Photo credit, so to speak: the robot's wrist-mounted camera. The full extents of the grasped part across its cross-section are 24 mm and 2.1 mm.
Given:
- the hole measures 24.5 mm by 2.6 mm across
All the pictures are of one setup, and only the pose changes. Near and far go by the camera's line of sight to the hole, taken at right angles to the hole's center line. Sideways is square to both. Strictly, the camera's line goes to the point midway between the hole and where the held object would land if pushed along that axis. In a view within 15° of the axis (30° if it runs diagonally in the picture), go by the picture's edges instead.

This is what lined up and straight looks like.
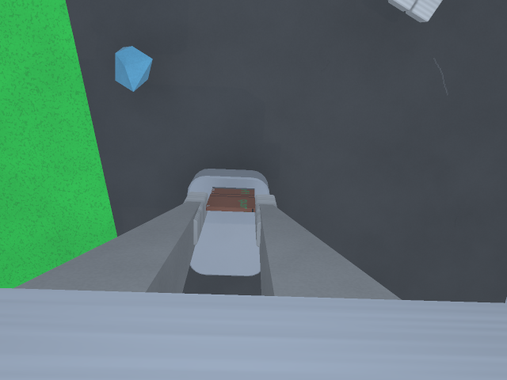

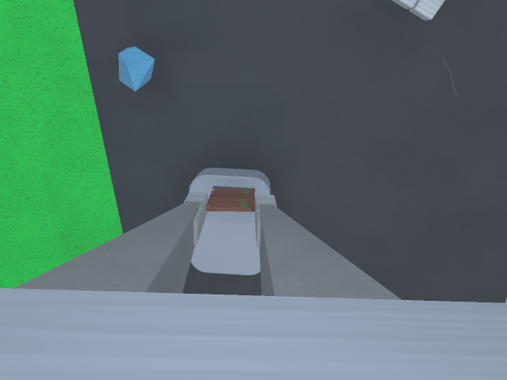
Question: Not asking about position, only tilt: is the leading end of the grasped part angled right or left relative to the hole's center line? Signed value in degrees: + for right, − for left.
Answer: -3
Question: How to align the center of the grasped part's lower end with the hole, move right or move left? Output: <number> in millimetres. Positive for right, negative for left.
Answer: 0
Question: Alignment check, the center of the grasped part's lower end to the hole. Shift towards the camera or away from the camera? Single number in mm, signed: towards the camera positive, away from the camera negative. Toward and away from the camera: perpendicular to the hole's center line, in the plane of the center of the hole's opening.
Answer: 0

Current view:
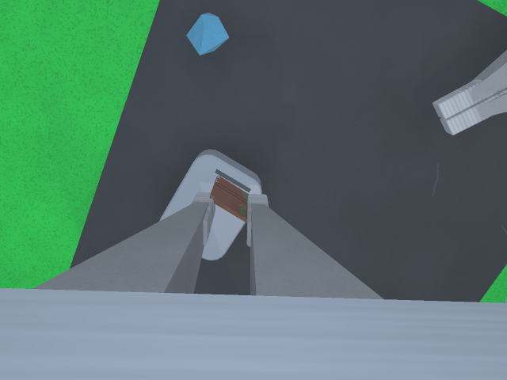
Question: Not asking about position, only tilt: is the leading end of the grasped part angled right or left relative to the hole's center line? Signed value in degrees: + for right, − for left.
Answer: +1
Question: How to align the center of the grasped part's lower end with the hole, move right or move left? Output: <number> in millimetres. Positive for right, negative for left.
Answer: -2
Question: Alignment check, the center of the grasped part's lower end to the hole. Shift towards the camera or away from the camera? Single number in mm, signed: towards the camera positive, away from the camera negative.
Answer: -1

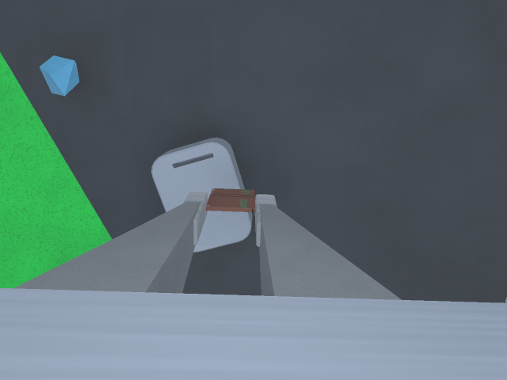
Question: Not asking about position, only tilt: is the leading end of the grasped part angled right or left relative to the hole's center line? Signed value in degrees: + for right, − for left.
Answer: -2
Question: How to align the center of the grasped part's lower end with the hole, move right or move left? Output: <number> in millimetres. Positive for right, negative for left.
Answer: -28
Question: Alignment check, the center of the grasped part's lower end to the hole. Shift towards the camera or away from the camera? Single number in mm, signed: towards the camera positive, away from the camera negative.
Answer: +2

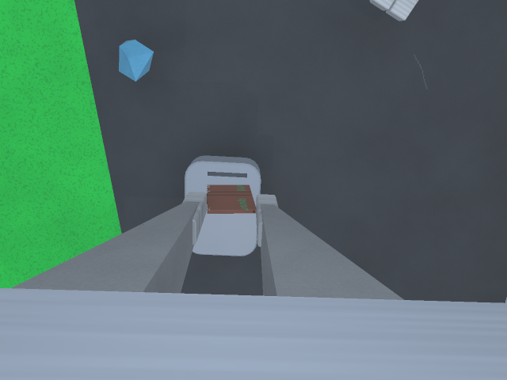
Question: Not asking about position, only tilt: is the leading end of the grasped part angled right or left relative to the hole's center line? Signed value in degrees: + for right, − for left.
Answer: -6
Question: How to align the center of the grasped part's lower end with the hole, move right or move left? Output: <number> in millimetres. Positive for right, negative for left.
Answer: -2
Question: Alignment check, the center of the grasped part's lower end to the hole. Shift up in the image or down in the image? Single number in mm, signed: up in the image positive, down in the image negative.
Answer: +2

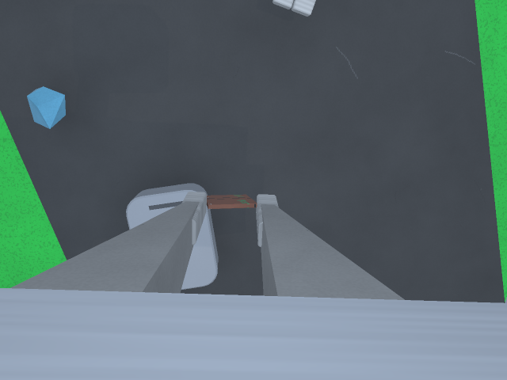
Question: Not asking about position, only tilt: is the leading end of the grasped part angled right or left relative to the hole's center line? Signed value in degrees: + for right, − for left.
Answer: -5
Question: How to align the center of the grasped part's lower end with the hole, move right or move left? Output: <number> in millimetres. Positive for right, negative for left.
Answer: -29
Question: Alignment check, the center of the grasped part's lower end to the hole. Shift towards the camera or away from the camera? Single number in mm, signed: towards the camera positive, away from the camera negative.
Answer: -17

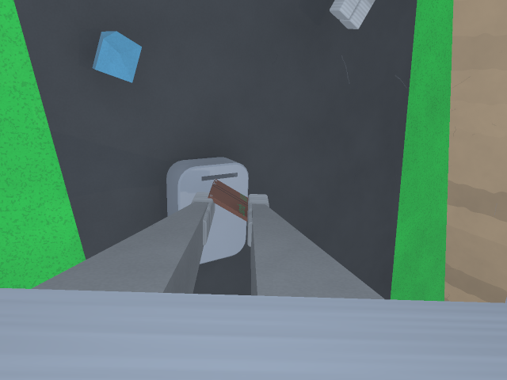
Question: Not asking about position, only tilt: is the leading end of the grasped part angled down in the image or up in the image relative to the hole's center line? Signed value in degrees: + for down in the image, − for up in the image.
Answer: -15
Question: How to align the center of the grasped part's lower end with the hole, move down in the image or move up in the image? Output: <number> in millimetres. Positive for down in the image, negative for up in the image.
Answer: -4
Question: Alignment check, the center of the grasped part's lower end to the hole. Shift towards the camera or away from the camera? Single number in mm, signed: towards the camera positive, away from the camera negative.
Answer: +2

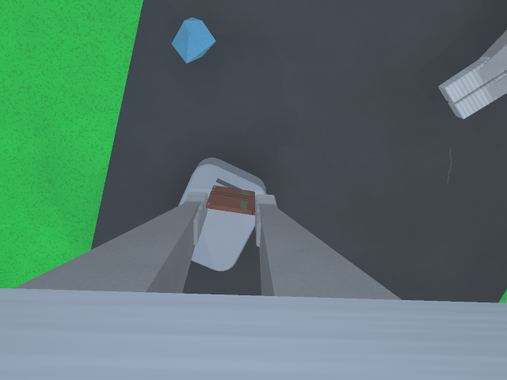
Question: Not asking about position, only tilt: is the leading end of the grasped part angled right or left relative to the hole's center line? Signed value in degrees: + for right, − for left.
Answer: 0
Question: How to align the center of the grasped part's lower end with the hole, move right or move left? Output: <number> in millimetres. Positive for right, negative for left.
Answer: +1
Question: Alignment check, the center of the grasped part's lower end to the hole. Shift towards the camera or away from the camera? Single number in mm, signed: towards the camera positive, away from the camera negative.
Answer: -2
